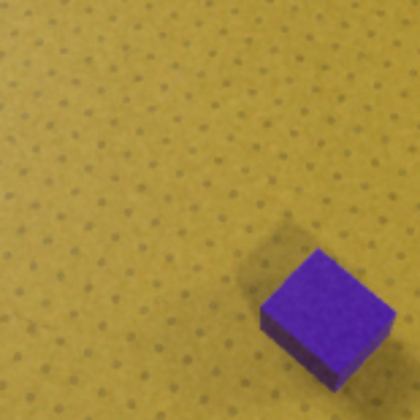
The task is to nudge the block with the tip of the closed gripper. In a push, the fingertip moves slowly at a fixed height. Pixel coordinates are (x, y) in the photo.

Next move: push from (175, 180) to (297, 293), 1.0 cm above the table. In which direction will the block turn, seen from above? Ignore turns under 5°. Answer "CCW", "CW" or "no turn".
no turn
